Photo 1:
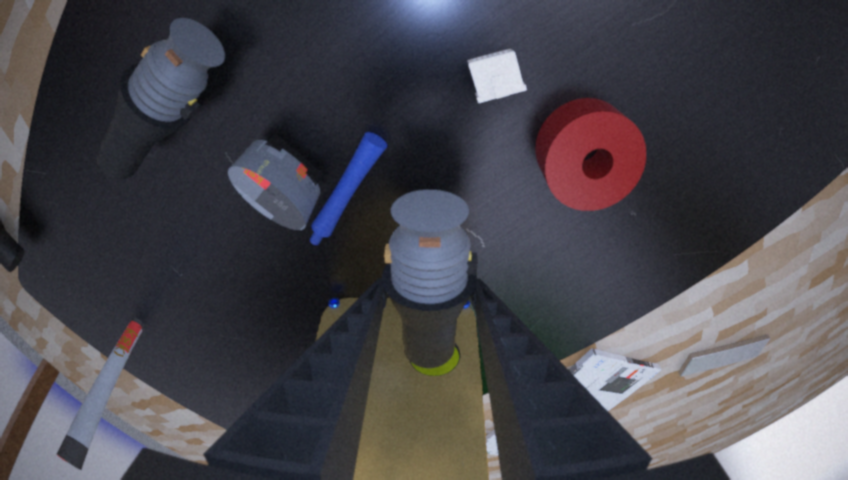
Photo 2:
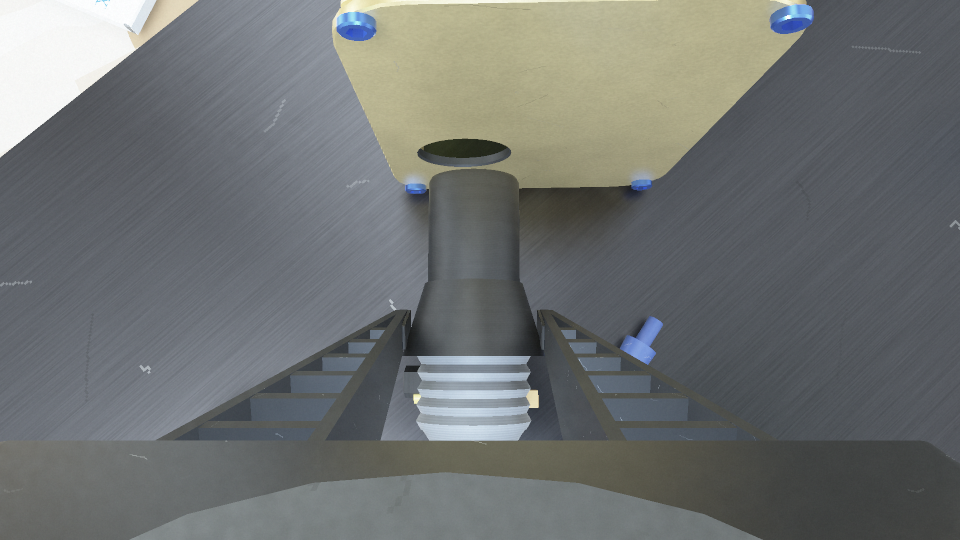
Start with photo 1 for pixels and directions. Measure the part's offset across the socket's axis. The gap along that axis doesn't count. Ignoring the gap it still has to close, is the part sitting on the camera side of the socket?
Yes

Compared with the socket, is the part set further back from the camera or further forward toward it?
Further forward

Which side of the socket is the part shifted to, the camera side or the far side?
The camera side, 2.2 mm.

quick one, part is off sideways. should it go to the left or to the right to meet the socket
to the right

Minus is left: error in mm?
-2.5 mm
